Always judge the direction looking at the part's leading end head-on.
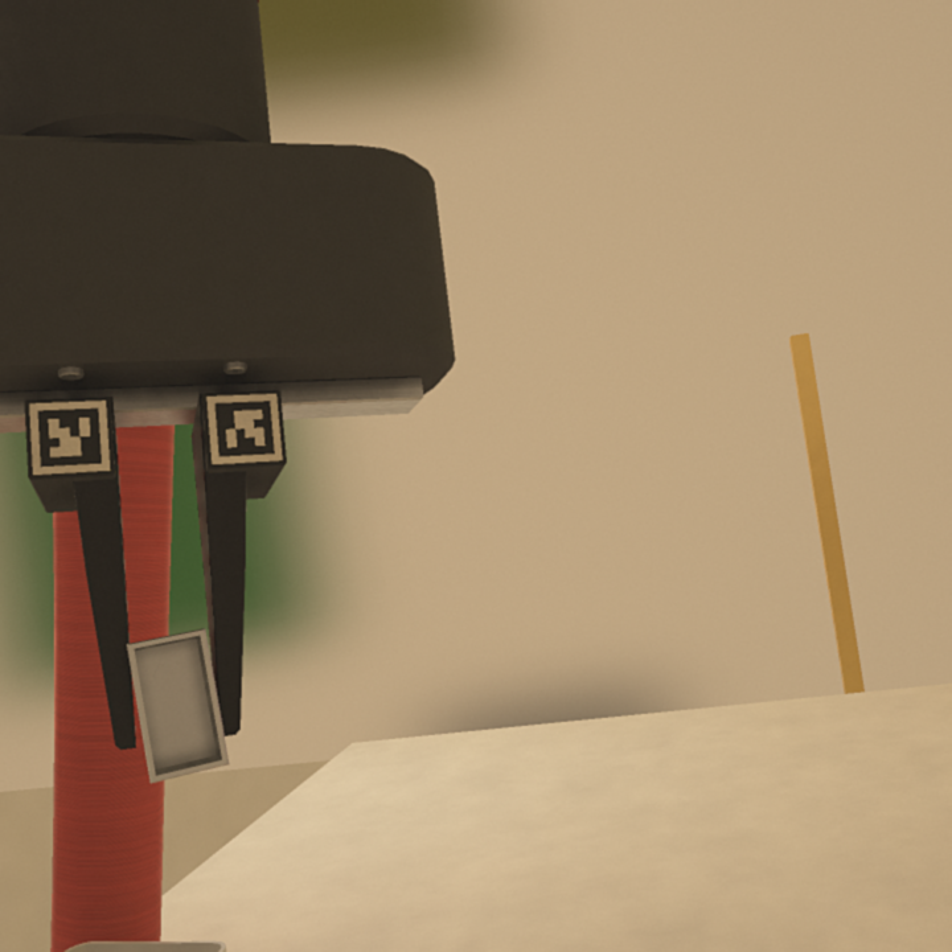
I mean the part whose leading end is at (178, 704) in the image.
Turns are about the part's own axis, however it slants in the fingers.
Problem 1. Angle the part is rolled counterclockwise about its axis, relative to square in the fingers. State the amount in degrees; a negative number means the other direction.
6
